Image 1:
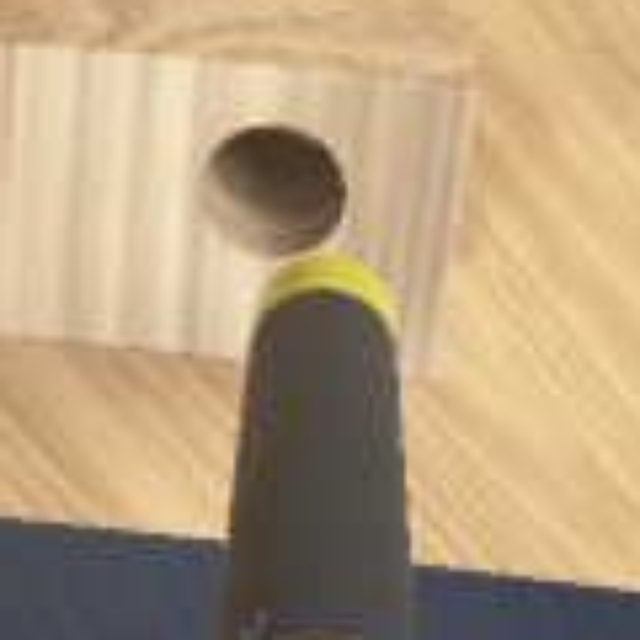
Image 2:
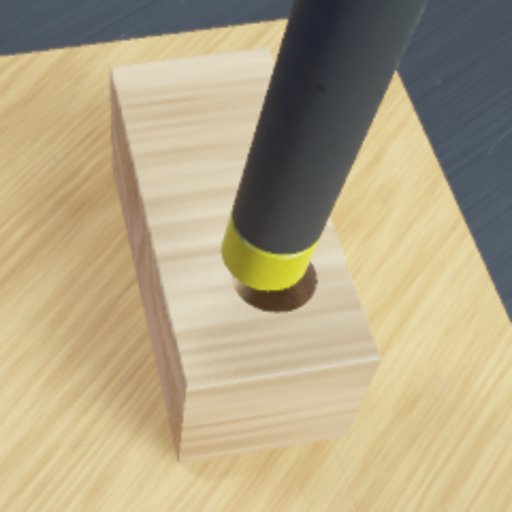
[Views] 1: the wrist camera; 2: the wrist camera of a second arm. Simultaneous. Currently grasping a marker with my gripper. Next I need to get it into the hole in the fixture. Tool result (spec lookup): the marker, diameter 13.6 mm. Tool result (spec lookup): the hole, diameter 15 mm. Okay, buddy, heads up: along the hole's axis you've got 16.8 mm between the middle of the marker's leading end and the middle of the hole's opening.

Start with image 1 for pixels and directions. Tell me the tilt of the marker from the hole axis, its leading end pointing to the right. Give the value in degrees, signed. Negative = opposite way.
-2.7
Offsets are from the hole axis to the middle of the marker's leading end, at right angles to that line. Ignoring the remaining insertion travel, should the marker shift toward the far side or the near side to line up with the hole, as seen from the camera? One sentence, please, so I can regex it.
It should shift toward the near side.
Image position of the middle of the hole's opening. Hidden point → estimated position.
(272, 192)
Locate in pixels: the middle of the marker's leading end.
(323, 318)
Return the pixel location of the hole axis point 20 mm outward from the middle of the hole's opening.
(251, 267)
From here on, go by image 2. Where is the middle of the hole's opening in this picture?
(274, 277)
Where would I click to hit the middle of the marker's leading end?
(263, 256)
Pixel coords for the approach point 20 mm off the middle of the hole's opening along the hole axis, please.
(291, 202)
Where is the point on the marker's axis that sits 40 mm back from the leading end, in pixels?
(334, 65)
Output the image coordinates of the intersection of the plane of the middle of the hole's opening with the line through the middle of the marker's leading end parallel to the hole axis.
(251, 315)
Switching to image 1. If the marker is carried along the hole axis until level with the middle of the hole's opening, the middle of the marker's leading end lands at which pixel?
(335, 252)
